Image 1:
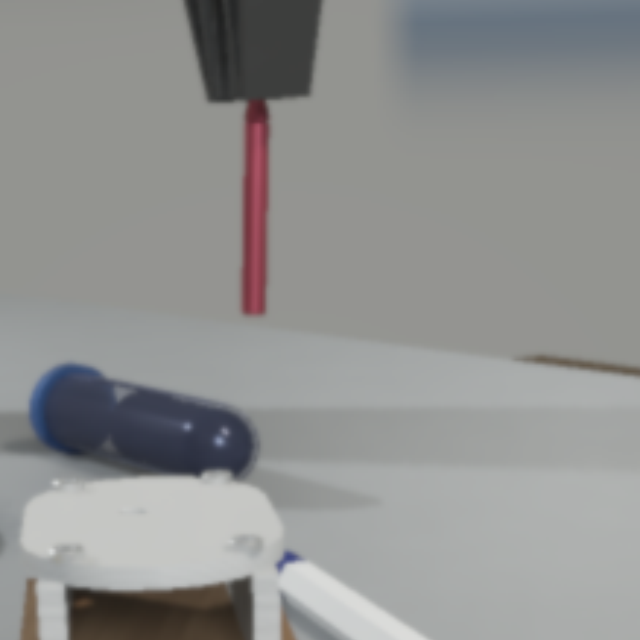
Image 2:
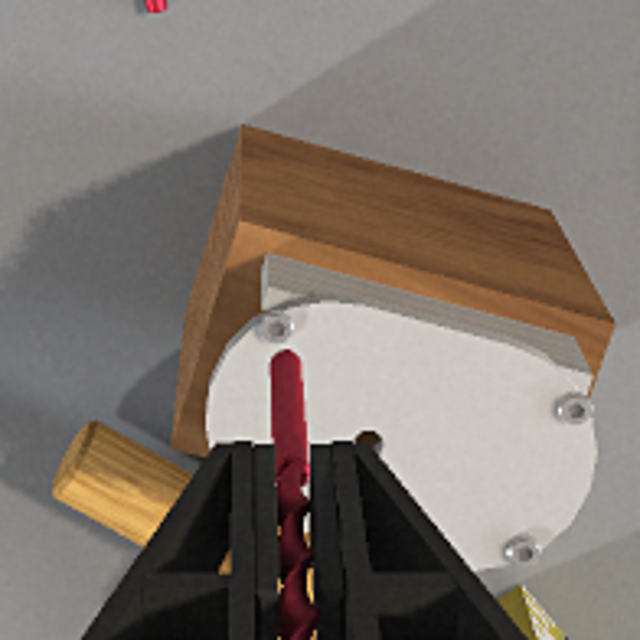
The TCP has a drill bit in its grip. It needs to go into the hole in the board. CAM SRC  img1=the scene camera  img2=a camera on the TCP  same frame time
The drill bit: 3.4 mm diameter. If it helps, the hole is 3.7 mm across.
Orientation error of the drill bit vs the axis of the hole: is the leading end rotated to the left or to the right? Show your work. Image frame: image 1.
Leading end at (253, 314)
20 mm back along its center line: (256, 160)
If it were straight, that would be at (249, 160)
The difference has a component of 7.1 px to the right
At about 7.6 px/mm, that's 7.1 / 7.6 = 0.9 mm
Its tail end leans asin(0.9 / 20) = 3° that way, so its leading end points to the left
=> left
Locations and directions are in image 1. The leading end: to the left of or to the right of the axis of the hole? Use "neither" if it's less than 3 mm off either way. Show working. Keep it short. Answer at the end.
Leading end at (253, 314), hole at (133, 510)
Gap along the axis ≈ 22.4 mm
Pushed straight in, it lands at (258, 478)
Its miss has a component of 126.0 px to the right
Scale that way ≈ 7.55 px/mm
Offset = 126.0 / 7.55 = 16.7 mm
=> right
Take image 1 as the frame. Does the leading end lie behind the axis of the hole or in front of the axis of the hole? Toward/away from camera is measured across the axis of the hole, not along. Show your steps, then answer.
Image 1: leading end at (253, 314), hole at (133, 510)
Image 2: leading end at (285, 363), hole at (368, 445)
Let g be the gap along the axis, d the offset away from image 1's camera, and s the offset to the right in image 1
s ≈ 16.7 mm
In image 1 it looks 25.5 mm out along the axis: 0.98 g + 0.22 d - 0.01 s = 25.5
In image 2 it looks -7.4 mm across the axis (right is positive): -0.88 d + 0.48 s = -7.4
Solving: g = 22.3 mm, d = 17.5 mm
=> behind
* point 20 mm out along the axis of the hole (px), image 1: (125, 352)
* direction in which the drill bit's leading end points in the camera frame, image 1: [-0.02, 0.97, 0.24]
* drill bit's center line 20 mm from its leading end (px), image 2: (290, 449)
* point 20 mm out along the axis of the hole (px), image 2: (382, 535)
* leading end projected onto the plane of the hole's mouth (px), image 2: (281, 280)
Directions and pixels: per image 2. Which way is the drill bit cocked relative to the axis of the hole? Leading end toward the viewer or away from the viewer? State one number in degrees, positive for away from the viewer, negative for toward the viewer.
3
